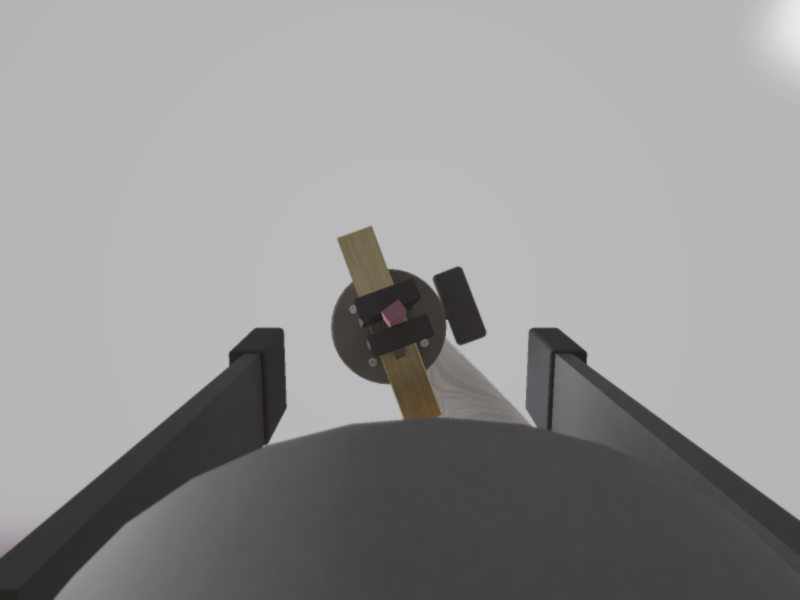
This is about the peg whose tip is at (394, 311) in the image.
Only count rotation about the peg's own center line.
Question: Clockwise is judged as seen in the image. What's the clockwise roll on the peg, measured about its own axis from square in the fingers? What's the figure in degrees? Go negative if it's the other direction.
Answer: -16.5
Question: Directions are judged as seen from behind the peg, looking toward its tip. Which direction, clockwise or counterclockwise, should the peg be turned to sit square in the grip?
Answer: Counterclockwise
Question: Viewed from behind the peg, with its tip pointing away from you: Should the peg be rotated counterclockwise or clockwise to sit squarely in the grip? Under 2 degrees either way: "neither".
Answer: Counterclockwise
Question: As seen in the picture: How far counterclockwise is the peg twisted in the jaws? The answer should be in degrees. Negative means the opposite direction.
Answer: 16.5
